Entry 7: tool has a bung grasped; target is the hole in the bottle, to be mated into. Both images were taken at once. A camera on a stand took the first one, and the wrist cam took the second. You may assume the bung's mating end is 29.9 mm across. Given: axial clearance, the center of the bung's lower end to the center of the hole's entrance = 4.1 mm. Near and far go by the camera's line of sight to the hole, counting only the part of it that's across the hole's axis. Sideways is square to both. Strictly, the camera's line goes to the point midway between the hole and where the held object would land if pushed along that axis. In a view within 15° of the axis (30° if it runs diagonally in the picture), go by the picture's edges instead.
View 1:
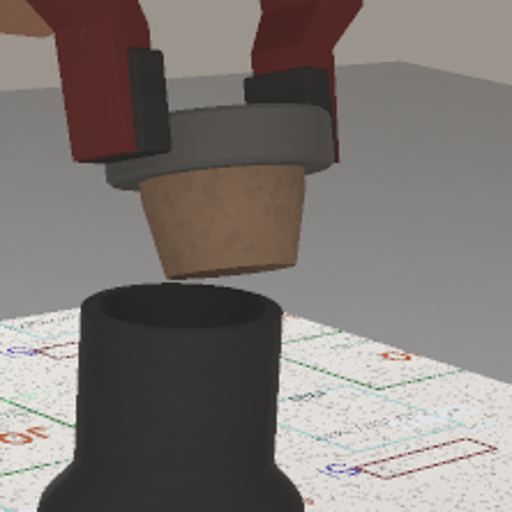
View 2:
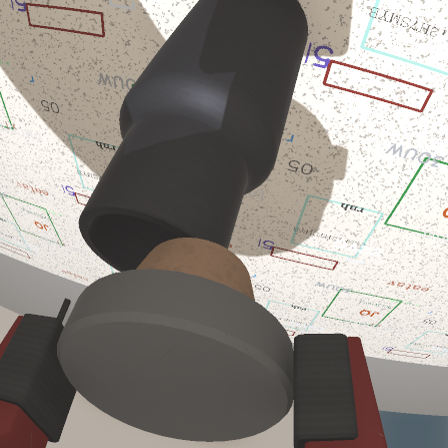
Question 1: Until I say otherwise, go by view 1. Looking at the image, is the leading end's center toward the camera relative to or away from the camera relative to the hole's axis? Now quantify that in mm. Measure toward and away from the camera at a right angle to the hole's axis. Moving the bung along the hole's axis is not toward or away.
Away, 10.9 mm
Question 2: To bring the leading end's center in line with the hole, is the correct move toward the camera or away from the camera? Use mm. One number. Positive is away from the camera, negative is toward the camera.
-10.9
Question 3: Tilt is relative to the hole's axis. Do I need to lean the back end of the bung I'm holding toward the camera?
Yes.
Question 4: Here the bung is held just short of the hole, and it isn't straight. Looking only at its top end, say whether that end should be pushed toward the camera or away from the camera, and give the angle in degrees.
Toward the camera, 18°
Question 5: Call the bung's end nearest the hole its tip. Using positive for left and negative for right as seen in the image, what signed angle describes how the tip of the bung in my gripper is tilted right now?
-8°
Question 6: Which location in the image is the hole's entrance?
(183, 306)
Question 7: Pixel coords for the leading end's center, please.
(231, 271)
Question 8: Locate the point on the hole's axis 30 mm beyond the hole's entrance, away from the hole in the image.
(191, 145)
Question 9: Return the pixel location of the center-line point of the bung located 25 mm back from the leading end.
(218, 140)
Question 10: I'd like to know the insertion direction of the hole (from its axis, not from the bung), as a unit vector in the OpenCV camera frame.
[-0.09, 0.98, 0.17]
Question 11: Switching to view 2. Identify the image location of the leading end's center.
(196, 280)
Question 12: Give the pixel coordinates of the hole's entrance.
(146, 254)
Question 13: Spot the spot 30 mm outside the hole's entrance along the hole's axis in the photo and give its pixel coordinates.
(102, 375)
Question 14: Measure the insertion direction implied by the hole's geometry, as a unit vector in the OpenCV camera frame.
[0.16, -0.74, 0.66]
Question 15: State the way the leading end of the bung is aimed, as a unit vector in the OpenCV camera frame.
[0.00, -0.51, 0.86]
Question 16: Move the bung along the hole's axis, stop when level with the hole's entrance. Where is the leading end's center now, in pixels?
(201, 264)
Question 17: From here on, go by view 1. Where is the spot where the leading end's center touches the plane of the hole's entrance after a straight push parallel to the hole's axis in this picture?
(230, 293)
